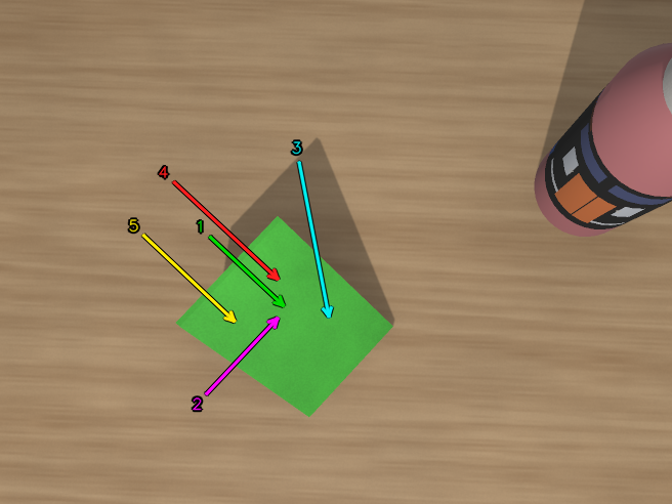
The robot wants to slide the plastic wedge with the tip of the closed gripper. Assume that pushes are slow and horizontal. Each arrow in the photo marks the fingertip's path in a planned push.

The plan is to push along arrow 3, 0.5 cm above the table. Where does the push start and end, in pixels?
From (299, 162) to (328, 316)

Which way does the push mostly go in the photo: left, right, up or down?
down

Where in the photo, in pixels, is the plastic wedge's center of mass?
(283, 311)

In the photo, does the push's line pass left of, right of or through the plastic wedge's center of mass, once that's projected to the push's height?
Right of it

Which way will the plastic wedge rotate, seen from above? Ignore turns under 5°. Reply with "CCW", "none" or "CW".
CW
